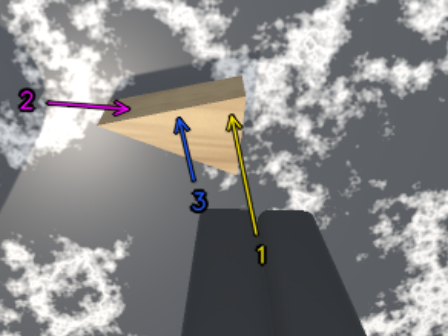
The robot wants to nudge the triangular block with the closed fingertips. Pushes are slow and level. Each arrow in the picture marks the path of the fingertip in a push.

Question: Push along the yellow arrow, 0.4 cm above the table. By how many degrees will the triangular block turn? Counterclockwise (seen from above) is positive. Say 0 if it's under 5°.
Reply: 40
